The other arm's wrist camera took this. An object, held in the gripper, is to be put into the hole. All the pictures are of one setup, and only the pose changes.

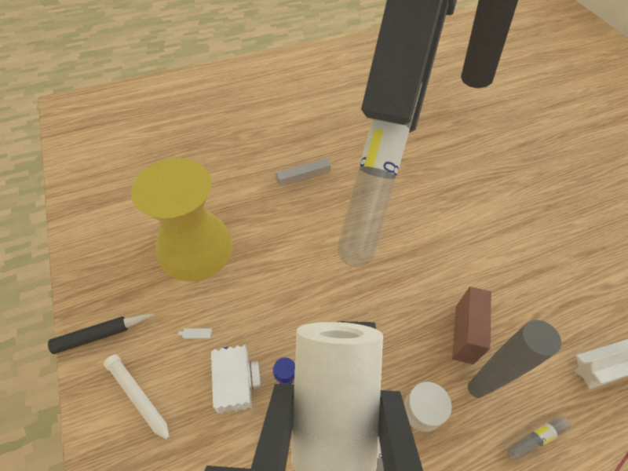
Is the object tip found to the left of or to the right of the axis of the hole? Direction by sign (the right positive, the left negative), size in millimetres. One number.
3

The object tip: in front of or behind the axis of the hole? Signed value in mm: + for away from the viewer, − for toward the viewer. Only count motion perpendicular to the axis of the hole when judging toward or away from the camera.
-2
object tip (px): (351, 266)

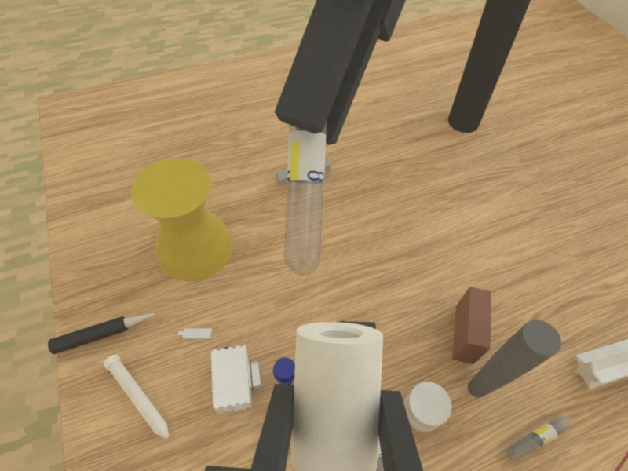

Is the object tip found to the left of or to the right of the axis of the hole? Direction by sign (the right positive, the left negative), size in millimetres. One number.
-15

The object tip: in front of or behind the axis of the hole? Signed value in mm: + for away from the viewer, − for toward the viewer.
5
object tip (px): (301, 274)

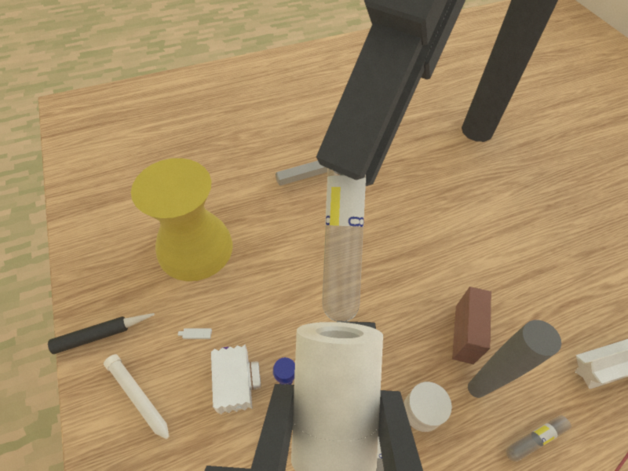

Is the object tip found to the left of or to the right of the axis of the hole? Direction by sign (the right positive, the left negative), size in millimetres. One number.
0

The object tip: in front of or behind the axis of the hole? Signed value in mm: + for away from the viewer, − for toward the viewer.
0
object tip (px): (340, 321)

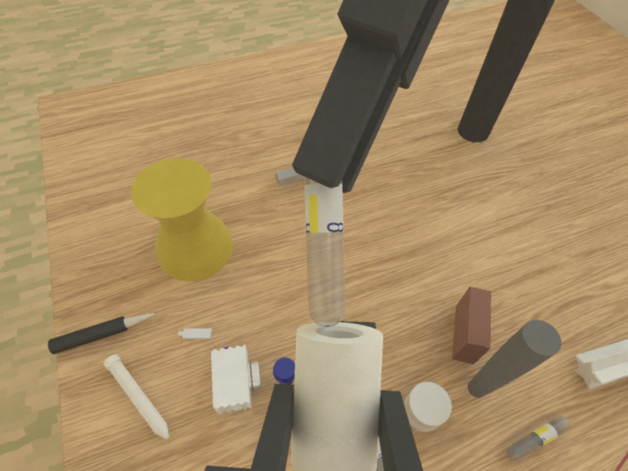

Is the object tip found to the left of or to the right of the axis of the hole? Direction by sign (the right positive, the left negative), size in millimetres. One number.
-5

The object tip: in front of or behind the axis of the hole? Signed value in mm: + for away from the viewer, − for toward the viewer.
2
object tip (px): (327, 326)

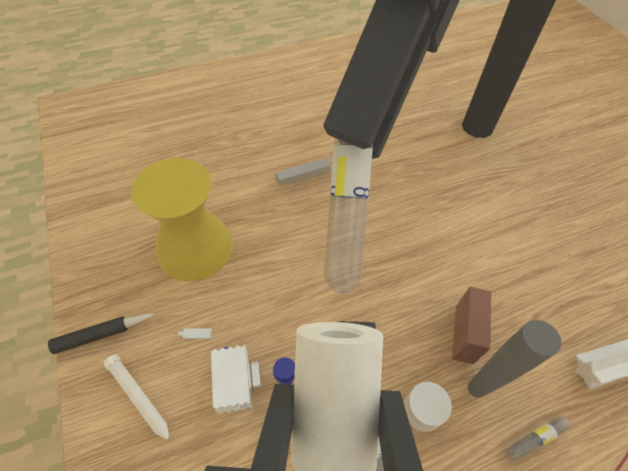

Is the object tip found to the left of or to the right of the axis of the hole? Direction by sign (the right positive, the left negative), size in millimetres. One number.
0

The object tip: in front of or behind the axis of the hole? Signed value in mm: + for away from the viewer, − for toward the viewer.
0
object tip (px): (341, 292)

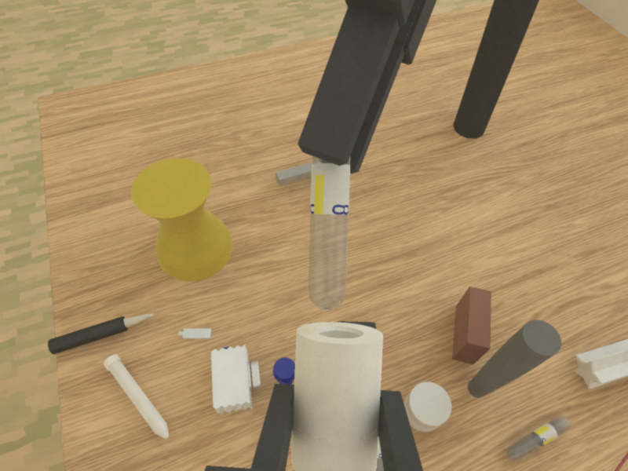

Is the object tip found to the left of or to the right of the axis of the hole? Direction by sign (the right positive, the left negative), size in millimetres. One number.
-5

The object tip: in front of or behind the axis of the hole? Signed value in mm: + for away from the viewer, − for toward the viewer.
1
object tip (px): (326, 308)

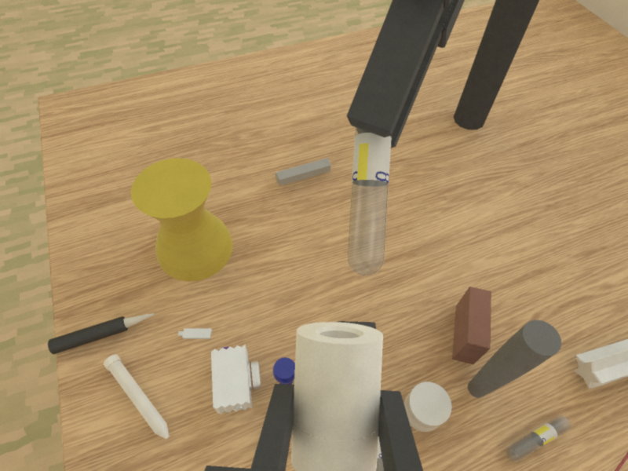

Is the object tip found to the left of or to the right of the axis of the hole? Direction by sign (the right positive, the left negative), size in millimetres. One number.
8

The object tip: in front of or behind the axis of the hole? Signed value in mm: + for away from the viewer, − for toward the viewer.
5
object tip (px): (364, 275)
